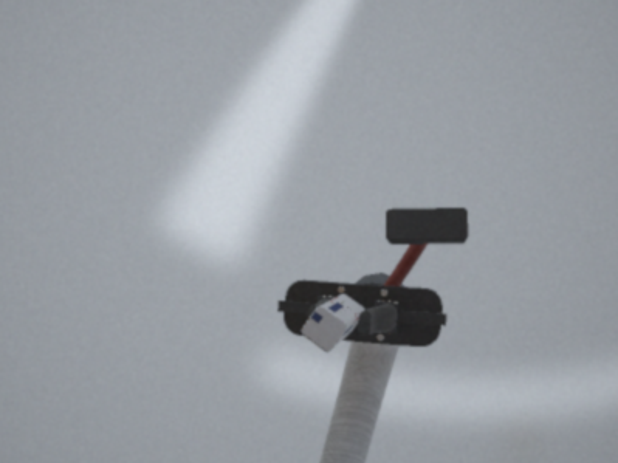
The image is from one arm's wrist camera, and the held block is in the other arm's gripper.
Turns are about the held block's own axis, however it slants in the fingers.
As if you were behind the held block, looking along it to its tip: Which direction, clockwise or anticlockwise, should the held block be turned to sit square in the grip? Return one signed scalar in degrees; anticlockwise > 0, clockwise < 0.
-31
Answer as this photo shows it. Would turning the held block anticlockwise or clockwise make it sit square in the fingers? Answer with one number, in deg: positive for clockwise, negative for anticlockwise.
-31
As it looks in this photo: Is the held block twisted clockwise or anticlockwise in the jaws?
clockwise
